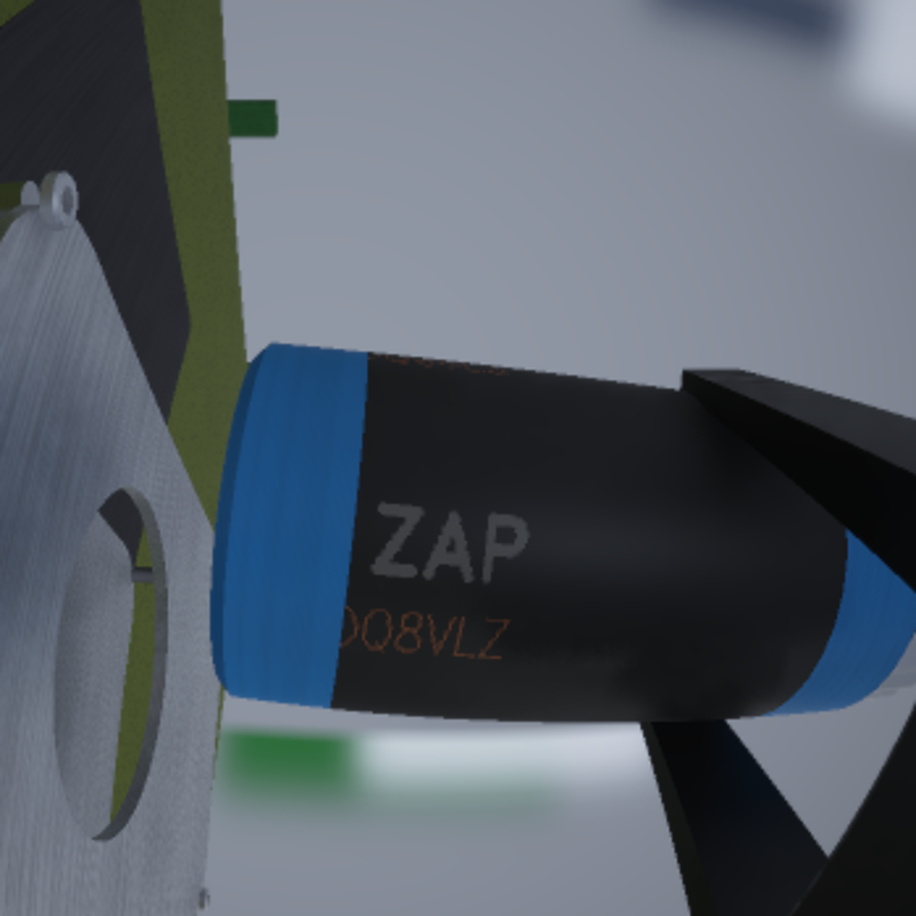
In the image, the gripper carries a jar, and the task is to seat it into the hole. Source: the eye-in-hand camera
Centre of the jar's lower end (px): (244, 518)
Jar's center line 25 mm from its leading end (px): (407, 536)
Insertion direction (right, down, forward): [-1.00, -0.04, 0.04]
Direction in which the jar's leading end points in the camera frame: [-0.99, -0.10, 0.04]
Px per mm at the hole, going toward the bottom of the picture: 6.2
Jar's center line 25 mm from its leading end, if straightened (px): (408, 525)
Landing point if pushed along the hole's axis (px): (131, 511)

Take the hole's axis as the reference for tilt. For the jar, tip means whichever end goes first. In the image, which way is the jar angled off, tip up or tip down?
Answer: Tip up

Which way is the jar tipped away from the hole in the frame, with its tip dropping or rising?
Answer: rising
